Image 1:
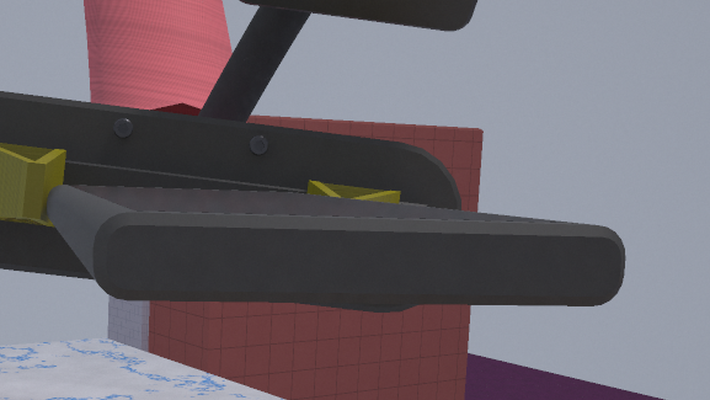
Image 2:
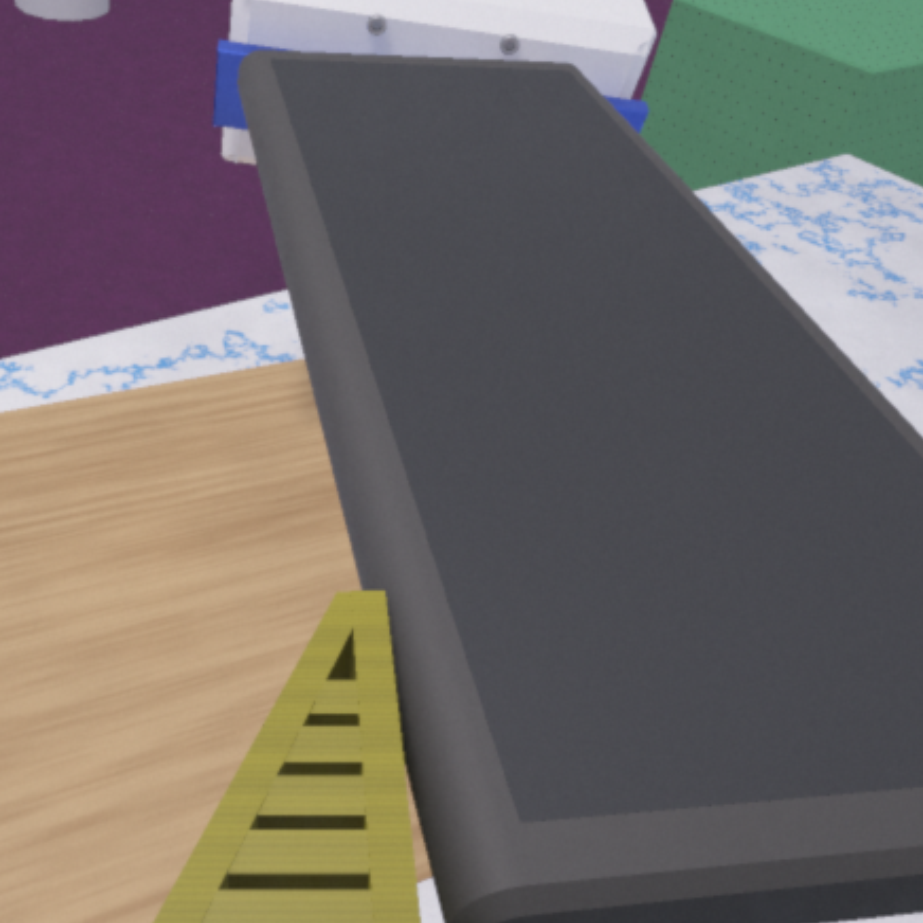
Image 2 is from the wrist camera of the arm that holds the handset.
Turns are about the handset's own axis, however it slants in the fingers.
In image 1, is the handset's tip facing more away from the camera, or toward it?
Toward
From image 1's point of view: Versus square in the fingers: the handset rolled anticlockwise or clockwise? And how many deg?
5° anticlockwise
